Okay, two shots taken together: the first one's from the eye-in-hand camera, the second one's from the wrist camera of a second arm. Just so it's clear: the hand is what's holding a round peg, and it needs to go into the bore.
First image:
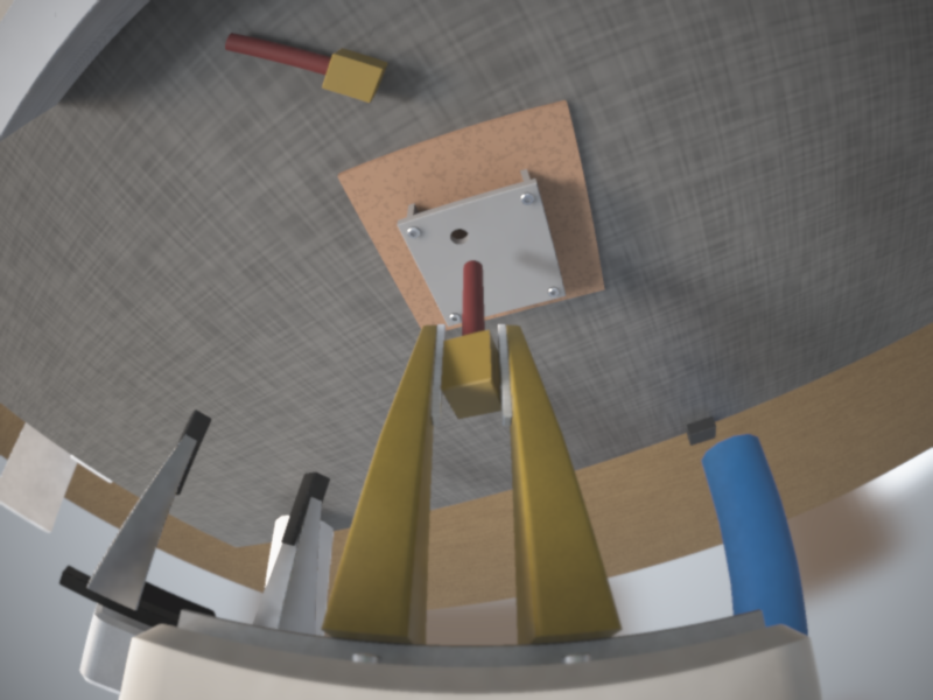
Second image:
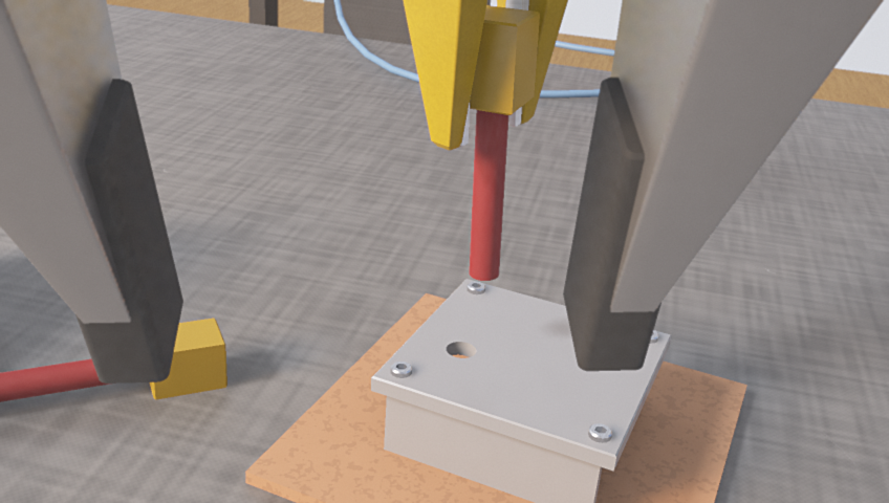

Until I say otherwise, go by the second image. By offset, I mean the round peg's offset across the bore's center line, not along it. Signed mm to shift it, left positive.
4 mm
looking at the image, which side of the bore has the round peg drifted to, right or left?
right
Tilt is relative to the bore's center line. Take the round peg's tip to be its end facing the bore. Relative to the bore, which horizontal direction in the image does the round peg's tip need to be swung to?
Left
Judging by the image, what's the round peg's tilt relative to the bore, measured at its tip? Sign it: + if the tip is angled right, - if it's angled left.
2°
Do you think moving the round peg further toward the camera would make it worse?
No
